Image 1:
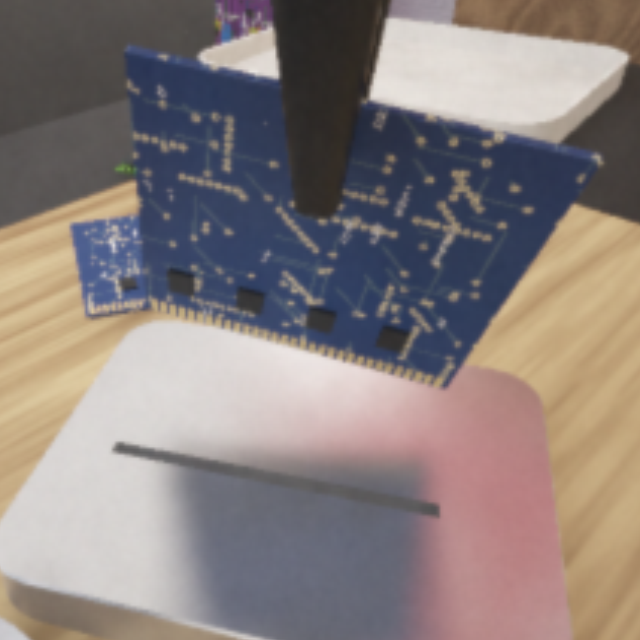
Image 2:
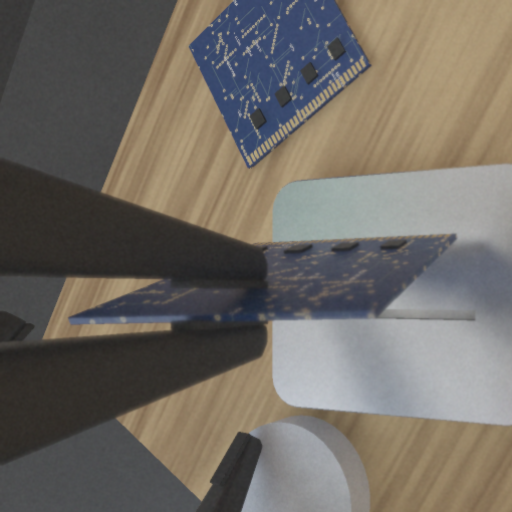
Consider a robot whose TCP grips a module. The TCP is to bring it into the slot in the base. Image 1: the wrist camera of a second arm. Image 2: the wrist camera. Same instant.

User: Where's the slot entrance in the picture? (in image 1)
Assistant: (267, 476)
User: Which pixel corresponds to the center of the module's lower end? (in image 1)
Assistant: (293, 345)
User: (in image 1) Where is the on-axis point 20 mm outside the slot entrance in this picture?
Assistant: (269, 400)
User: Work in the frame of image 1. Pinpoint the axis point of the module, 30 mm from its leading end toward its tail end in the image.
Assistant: (316, 252)
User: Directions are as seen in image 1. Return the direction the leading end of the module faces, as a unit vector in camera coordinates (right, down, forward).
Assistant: [-0.05, 0.52, 0.85]
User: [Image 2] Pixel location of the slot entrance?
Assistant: (383, 313)
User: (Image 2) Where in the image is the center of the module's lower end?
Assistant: (353, 240)
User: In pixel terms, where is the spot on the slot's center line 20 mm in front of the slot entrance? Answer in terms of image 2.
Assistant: (344, 316)
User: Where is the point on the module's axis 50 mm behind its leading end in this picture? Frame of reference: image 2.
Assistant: (250, 297)
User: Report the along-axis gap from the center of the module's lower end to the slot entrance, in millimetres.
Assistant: 15.8 mm
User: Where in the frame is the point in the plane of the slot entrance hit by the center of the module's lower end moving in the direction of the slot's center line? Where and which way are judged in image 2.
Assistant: (382, 244)
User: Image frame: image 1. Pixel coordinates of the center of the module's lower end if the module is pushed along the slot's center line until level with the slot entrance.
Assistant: (290, 402)
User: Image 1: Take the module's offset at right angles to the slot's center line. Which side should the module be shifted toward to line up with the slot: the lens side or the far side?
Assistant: the lens side
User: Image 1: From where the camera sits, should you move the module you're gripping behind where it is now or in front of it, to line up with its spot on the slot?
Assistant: In front
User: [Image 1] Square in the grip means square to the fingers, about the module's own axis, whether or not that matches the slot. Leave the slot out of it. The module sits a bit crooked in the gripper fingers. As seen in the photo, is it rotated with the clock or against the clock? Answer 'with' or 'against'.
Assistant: against
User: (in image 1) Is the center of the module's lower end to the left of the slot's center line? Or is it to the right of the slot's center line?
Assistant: right
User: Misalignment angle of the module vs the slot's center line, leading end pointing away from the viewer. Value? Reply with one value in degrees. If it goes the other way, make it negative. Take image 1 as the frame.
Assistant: 20.8
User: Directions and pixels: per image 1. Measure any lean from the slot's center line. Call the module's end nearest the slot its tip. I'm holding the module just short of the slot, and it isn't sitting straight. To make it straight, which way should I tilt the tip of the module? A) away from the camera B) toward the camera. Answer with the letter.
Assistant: B
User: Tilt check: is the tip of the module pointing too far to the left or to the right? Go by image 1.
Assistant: left
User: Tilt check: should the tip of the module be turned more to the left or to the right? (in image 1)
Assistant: right
